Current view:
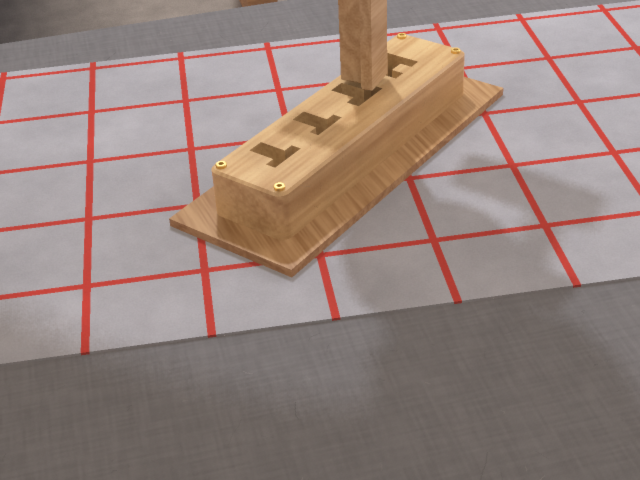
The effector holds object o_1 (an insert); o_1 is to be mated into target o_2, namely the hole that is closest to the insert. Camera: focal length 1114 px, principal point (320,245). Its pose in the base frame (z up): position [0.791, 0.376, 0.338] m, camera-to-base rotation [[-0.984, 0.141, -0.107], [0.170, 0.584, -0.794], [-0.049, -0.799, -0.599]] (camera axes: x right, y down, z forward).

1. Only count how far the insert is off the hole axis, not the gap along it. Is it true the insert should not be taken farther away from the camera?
Yes
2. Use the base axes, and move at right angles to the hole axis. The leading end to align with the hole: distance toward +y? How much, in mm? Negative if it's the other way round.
8
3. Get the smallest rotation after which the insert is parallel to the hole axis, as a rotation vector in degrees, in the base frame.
[-1, 1, 0]
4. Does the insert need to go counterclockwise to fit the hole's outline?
No
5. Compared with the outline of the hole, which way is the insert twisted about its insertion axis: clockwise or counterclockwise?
It's twisted counterclockwise.
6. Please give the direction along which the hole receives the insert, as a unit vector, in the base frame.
[0.00, 0.00, -1.00]
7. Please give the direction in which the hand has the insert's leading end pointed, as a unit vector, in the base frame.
[0.01, 0.02, -1.00]
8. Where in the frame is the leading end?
(361,80)
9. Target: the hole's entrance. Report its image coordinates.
(353,91)
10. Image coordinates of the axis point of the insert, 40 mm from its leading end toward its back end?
(360,14)
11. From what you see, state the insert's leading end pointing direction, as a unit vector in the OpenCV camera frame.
[0.04, 0.81, 0.58]
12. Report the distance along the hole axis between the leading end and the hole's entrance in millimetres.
2 mm
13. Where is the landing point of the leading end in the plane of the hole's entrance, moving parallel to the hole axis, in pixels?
(362,83)
